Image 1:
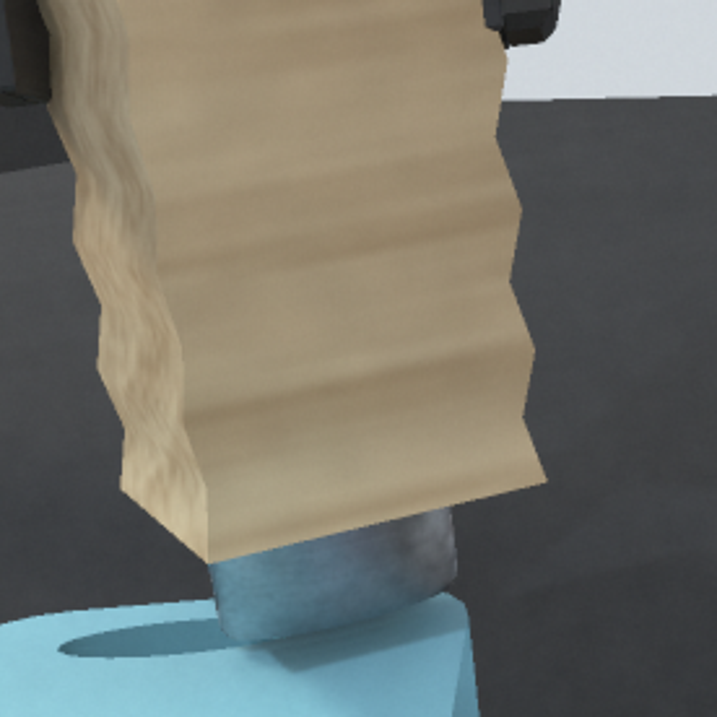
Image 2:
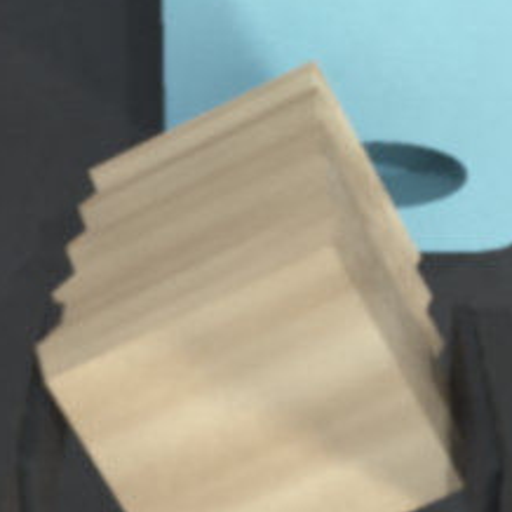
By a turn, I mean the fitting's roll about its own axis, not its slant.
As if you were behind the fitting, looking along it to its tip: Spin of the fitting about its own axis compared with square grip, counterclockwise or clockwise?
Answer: Counterclockwise

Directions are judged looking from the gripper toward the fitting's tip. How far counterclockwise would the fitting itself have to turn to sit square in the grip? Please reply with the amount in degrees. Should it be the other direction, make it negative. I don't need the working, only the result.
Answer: -28

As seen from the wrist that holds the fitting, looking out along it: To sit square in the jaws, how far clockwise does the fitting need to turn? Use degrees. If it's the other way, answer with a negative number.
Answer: 28

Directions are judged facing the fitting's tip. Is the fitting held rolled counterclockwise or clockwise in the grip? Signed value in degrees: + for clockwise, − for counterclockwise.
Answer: 28
